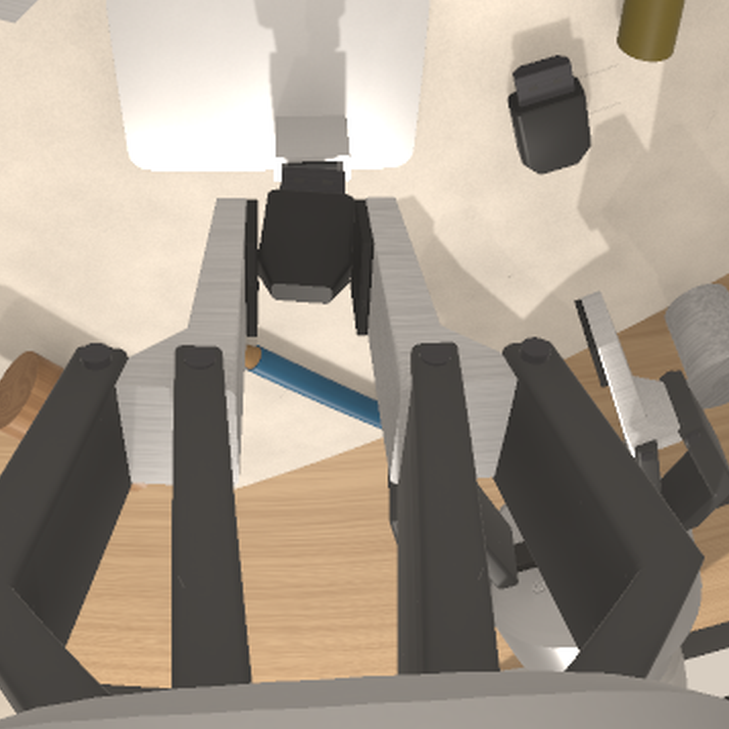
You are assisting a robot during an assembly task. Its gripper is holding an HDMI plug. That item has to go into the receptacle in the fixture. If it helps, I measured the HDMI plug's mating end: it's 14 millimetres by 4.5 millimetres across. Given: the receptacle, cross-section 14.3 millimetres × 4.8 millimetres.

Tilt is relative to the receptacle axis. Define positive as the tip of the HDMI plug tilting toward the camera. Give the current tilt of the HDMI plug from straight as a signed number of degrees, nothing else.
3

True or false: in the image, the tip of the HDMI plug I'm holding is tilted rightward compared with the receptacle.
True
